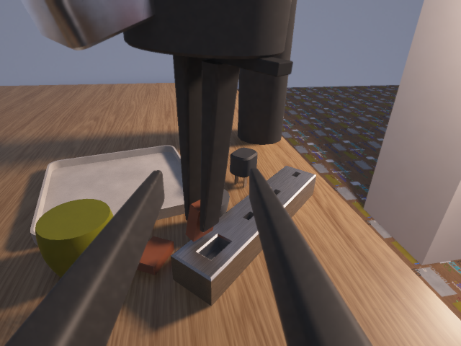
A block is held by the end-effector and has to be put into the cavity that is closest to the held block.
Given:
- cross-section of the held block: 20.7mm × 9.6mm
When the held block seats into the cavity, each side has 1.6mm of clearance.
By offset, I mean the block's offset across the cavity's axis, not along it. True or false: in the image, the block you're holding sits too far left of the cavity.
True

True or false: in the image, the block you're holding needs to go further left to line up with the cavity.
False

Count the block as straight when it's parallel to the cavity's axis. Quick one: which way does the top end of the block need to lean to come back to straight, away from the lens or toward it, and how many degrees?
Away from the lens, 7°

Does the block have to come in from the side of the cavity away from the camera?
Yes

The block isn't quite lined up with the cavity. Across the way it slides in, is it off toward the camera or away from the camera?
away

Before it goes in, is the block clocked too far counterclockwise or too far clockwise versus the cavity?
clockwise

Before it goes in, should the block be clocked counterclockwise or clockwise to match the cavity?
counterclockwise

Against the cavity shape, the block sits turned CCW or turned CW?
CW

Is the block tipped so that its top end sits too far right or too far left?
right
